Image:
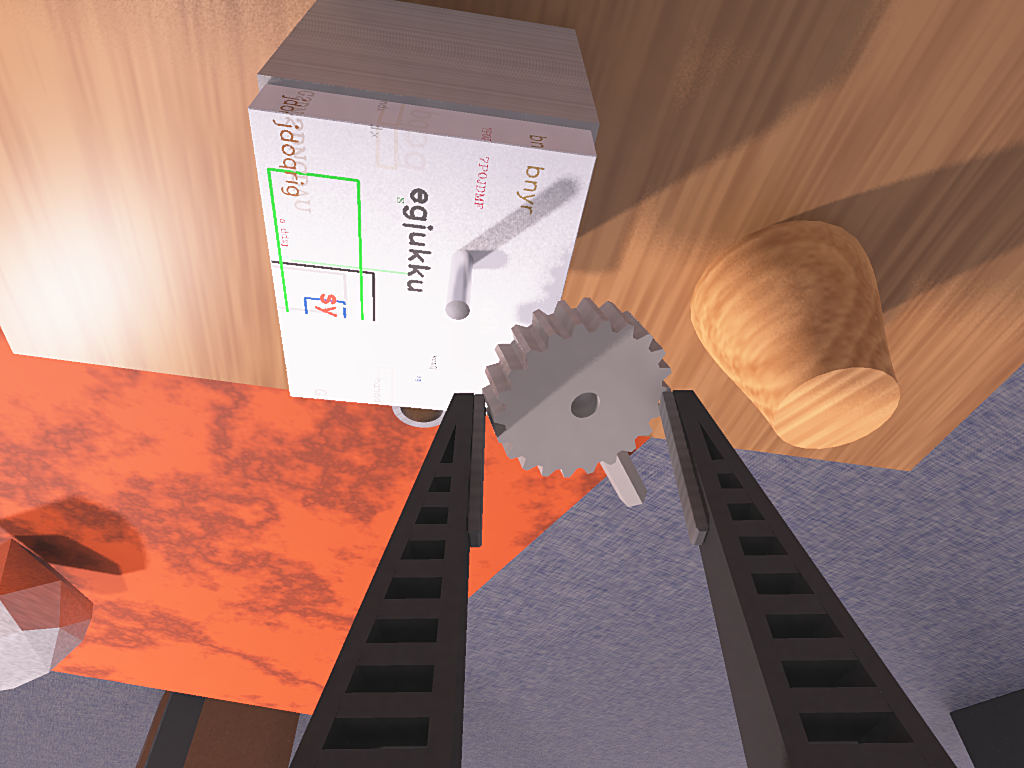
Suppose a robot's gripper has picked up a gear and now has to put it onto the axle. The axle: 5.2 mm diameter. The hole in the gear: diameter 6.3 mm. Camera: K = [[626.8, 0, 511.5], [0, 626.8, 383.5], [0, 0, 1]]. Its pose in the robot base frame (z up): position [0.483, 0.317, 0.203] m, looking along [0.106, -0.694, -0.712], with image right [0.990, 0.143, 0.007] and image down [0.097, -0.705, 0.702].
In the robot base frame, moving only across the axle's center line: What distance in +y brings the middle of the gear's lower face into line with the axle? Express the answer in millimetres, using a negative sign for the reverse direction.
+10.4
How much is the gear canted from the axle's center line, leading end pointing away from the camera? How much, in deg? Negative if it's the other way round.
+11
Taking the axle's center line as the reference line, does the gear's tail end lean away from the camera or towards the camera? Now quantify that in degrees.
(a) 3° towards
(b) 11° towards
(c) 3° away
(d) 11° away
b
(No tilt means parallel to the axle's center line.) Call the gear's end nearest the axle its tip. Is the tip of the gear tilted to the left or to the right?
The tip is tilted to the left.
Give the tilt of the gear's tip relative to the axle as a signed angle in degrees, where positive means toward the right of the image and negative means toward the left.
-15°
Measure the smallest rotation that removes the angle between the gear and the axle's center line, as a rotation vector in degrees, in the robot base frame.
[13, -14, 0]
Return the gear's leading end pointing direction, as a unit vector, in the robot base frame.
[-0.23, -0.22, -0.95]
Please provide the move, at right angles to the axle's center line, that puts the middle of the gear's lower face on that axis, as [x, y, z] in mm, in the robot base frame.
[-25.2, 10.4, 0.0]
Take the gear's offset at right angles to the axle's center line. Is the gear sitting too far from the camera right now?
Yes
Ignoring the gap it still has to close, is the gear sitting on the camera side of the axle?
No
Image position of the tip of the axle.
[457, 310]
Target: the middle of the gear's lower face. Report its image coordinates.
[568, 378]
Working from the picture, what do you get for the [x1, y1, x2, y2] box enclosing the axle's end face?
[445, 300, 469, 319]
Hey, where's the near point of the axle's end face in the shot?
[456, 300]
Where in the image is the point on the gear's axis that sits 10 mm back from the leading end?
[584, 404]
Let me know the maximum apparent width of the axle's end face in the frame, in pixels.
25 px
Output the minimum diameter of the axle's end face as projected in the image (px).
19 px
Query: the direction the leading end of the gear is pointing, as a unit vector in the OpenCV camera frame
[-0.27, -0.54, 0.80]
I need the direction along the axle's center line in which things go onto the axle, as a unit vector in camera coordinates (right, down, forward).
[-0.01, -0.70, 0.71]
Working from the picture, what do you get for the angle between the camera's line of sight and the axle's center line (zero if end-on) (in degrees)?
38°
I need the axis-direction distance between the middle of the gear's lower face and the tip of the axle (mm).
6.2 mm
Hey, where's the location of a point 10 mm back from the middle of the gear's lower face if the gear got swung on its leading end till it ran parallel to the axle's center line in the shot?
[571, 412]
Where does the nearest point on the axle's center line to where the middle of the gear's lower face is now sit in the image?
[455, 329]
